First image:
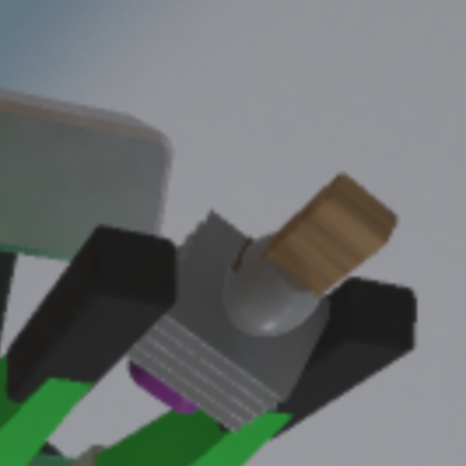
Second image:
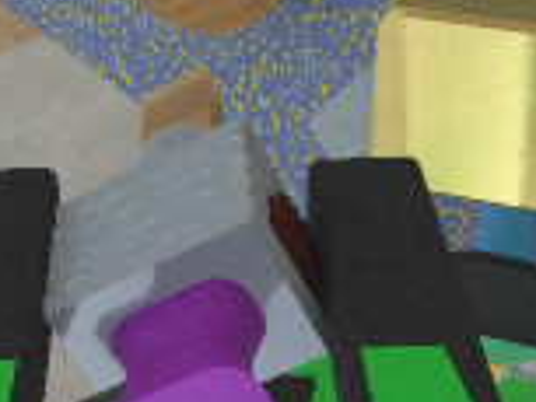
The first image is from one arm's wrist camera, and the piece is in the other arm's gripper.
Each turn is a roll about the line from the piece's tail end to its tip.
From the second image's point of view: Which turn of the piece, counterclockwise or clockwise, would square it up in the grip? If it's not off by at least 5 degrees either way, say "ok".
Clockwise
